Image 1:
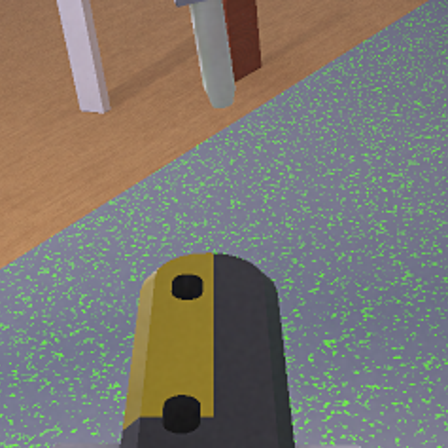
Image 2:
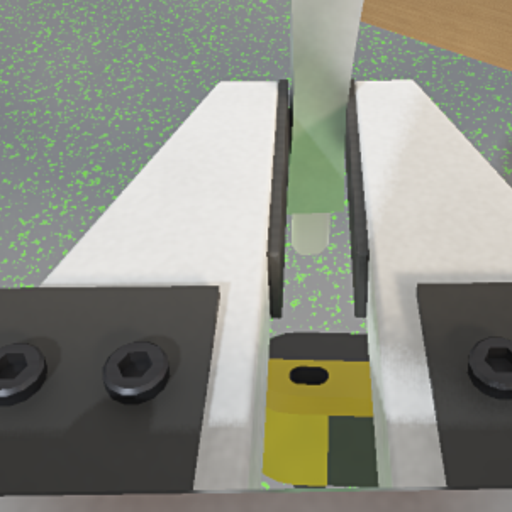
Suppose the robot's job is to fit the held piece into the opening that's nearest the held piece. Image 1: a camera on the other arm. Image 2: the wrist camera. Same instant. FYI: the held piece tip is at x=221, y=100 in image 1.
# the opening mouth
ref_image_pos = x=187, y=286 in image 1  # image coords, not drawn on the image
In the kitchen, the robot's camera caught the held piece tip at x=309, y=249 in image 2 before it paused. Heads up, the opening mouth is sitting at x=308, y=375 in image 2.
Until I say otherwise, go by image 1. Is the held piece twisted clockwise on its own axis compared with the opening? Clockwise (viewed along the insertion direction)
no
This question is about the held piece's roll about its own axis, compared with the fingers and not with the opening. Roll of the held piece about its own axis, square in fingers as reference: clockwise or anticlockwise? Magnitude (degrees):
anticlockwise, 5°
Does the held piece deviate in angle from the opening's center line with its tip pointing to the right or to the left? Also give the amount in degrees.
right, 10°
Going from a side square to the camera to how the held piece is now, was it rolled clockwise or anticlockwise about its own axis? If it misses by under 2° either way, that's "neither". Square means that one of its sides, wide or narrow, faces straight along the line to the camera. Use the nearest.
anticlockwise
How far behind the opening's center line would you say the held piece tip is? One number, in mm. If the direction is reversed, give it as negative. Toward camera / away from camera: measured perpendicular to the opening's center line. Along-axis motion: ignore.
-0.1
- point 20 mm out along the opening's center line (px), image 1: x=185, y=90
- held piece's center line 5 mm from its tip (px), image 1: x=212, y=43
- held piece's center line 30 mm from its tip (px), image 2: x=320, y=59
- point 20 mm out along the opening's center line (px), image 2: x=307, y=260
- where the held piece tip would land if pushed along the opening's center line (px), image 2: x=310, y=357
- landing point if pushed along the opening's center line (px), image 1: x=218, y=287
